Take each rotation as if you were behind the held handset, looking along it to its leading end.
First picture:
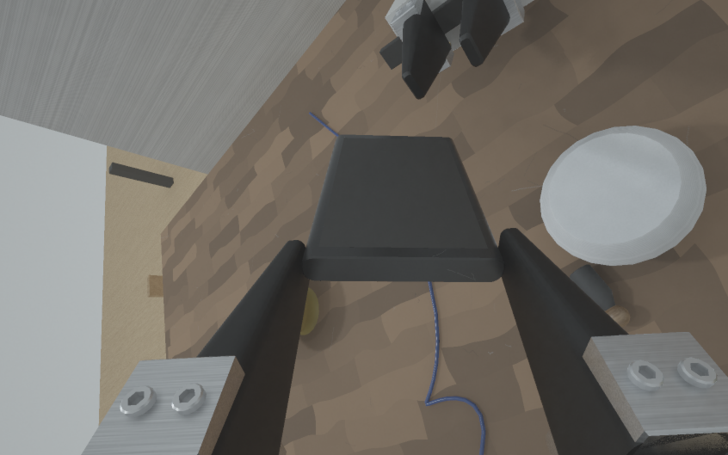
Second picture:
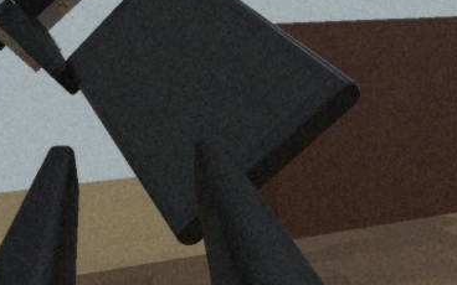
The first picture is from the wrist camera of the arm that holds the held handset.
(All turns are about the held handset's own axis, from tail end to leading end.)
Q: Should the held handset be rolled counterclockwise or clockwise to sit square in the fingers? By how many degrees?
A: counterclockwise, 5°

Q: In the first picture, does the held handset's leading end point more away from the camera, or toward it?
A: away

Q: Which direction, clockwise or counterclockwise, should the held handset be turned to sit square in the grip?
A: counterclockwise
